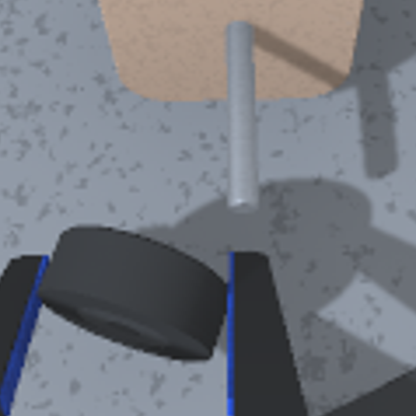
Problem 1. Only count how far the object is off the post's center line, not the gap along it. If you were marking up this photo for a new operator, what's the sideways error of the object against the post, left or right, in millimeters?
Left, 18.5 mm
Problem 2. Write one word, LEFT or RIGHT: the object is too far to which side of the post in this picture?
LEFT
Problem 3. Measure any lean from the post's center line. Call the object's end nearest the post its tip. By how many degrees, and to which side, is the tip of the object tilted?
18° to the right
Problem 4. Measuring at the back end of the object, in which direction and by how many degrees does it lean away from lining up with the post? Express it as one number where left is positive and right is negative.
+18°
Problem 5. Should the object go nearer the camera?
Yes
